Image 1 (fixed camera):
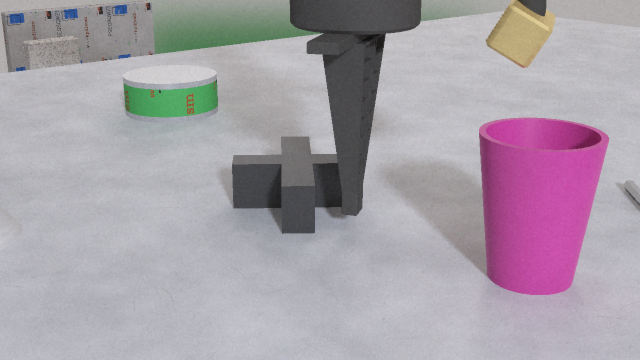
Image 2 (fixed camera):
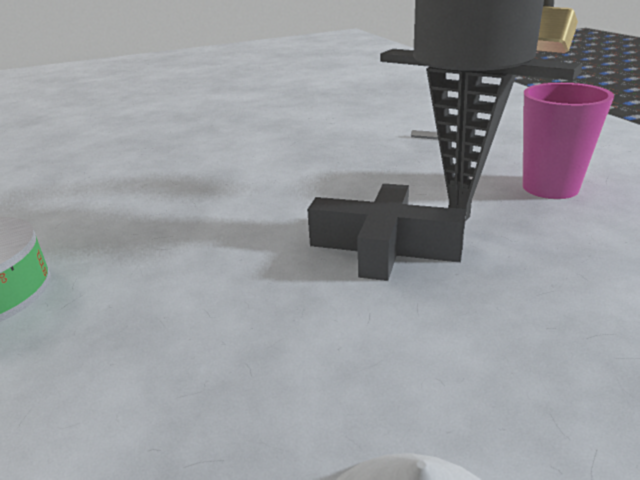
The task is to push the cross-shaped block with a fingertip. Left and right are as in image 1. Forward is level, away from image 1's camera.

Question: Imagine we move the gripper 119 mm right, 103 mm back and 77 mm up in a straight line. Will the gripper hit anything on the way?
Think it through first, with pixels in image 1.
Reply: Path of the gripper's tip: (352, 211) to (631, 134)
Height above the table: 11 mm to 88 mm
After 84 mm, a finger hits the cup at (480, 127).
Answer: Yes
